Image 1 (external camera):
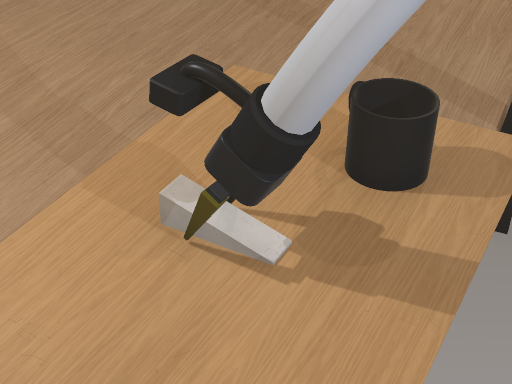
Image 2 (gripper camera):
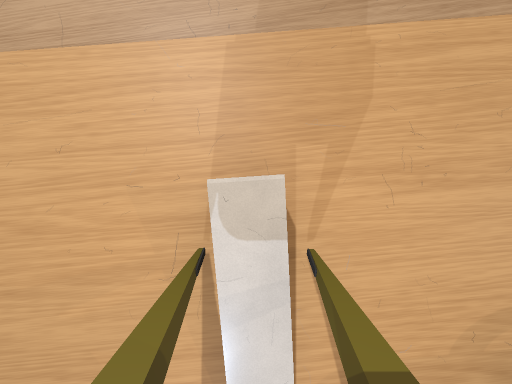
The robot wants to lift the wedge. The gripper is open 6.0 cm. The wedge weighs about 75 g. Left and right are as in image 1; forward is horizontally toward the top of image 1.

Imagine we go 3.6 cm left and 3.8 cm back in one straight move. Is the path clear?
No.
